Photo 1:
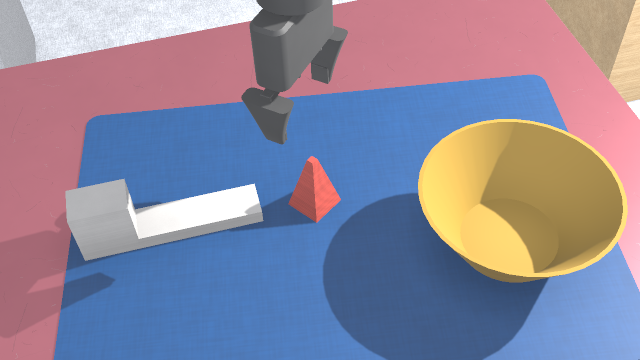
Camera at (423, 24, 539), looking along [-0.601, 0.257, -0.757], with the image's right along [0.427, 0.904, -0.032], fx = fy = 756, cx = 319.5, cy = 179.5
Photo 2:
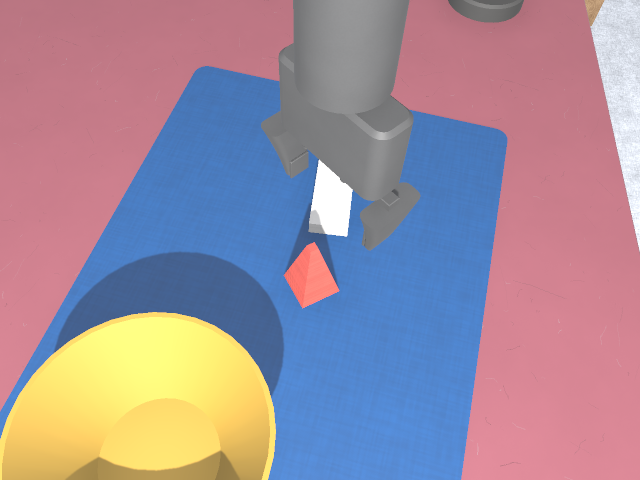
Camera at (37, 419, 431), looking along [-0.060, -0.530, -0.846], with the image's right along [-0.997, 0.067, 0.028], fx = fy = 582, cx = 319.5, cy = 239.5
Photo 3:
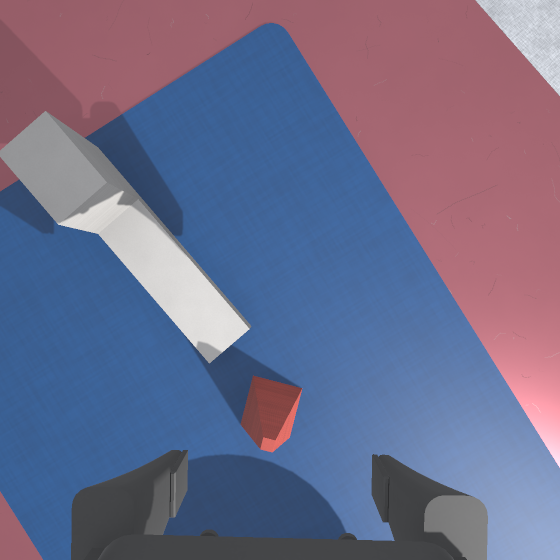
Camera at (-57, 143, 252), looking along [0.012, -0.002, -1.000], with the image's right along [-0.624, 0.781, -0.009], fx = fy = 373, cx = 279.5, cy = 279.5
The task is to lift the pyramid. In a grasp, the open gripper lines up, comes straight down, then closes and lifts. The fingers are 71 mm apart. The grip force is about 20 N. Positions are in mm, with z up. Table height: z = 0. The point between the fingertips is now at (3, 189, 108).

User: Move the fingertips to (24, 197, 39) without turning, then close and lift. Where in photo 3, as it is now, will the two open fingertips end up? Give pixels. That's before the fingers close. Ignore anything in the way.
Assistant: (207, 445) and (330, 447)

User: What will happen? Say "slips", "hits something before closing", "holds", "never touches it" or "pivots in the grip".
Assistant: holds

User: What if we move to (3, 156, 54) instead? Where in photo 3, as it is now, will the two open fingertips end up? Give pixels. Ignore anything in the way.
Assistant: (165, 378) and (298, 381)
